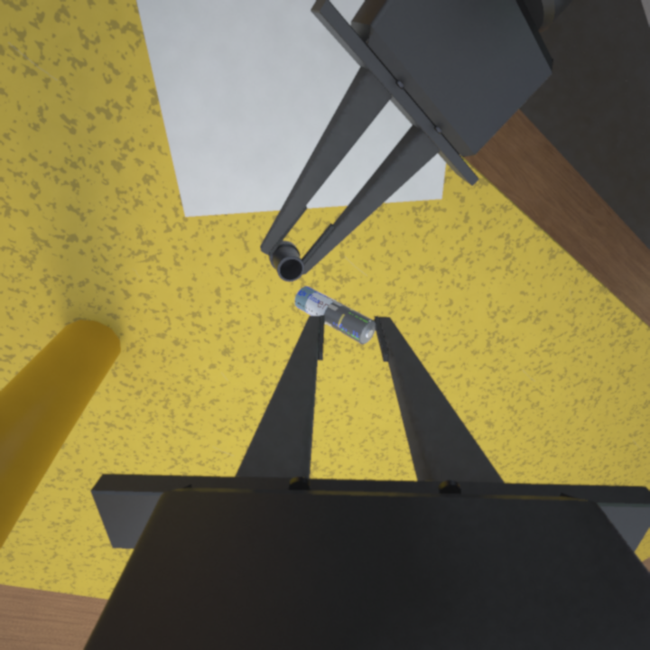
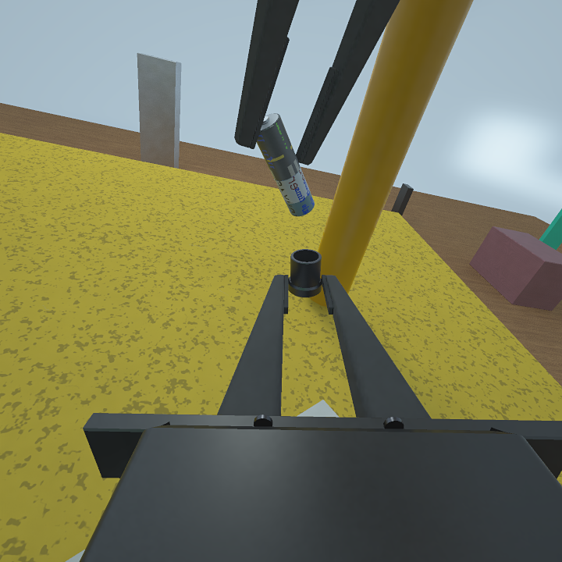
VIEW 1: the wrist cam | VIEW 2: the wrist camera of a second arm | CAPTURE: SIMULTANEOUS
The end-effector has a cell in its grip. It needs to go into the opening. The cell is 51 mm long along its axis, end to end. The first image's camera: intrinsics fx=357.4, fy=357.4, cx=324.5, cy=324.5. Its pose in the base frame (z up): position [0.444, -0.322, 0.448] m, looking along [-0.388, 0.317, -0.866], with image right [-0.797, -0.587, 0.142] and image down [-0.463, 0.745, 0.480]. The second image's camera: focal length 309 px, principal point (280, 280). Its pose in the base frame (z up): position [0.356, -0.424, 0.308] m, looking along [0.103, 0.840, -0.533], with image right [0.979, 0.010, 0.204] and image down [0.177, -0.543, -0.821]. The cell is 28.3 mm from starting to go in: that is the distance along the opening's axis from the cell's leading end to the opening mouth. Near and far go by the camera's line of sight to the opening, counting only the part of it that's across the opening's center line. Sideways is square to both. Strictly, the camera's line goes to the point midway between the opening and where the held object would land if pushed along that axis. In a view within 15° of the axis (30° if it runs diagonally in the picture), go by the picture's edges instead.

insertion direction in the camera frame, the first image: [-0.31, -0.57, 0.77]
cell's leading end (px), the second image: (302, 207)
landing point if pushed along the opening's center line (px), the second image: (301, 253)
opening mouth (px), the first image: (291, 269)

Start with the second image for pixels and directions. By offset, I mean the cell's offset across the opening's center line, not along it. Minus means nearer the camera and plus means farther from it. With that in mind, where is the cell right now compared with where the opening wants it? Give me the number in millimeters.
+3.0 mm

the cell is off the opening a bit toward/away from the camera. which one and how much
away, 3.0 mm
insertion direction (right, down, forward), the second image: [0.01, 0.84, 0.54]
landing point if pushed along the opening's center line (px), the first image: (292, 275)
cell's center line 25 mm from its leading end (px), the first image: (333, 313)
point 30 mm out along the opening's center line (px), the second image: (308, 206)

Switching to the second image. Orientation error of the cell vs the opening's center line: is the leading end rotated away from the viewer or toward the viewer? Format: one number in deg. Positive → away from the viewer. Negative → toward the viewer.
+19

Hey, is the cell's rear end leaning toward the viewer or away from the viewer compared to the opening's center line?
toward
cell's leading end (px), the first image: (303, 297)

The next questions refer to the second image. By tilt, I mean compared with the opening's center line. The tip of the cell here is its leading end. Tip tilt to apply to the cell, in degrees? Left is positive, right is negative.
+21°

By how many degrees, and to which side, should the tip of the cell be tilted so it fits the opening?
21° to the left
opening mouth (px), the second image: (306, 255)

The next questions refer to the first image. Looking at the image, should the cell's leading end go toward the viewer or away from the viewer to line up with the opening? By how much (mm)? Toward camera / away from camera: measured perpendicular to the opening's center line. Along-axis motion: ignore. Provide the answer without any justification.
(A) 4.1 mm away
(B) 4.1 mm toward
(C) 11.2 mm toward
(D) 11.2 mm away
B

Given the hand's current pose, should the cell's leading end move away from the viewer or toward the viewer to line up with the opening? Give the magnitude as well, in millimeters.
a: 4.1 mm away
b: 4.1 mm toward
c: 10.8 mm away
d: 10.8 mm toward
b

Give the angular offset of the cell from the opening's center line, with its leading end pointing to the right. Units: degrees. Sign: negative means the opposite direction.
-26
